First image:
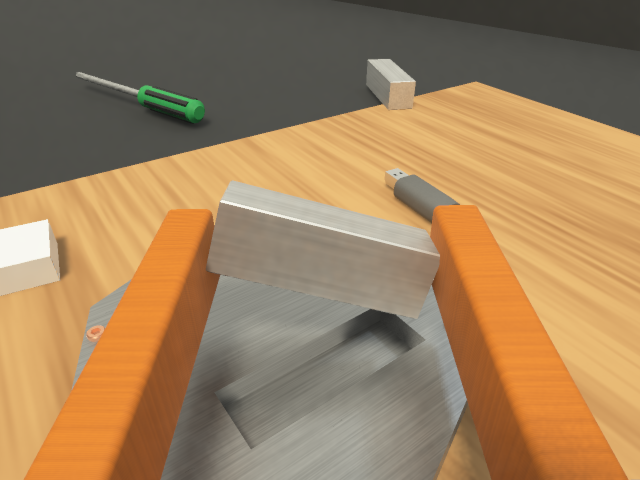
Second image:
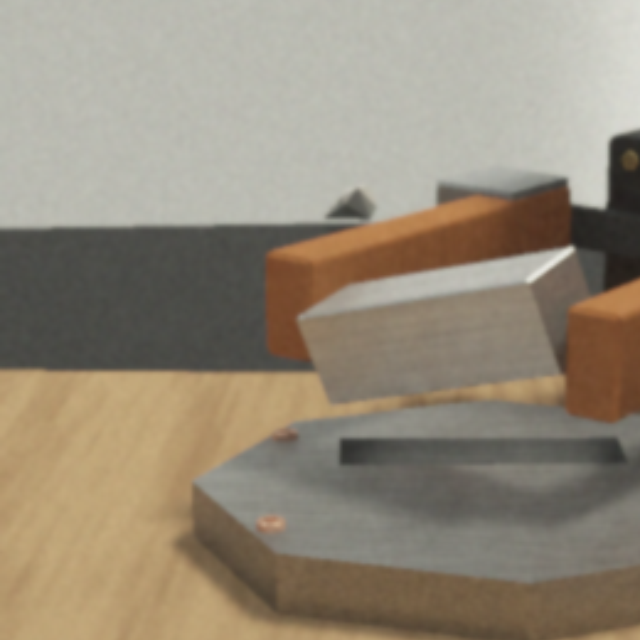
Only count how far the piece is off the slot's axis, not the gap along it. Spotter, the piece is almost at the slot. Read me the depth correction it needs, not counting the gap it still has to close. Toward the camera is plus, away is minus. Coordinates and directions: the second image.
-12.9 mm
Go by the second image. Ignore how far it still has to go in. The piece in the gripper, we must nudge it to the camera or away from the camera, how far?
Away from the camera, 12.9 mm.
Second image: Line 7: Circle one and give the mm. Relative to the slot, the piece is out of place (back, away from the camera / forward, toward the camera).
Forward, toward the camera, 12.9 mm
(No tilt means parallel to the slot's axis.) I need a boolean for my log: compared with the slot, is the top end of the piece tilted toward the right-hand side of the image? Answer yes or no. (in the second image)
no
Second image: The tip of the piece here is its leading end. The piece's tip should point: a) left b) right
a
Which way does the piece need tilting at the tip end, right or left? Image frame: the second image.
Left
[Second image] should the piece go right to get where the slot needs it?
yes
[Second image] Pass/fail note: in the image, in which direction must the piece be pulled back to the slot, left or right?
Right
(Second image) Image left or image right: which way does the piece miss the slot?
Image left
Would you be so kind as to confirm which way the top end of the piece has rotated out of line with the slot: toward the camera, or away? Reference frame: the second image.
Toward
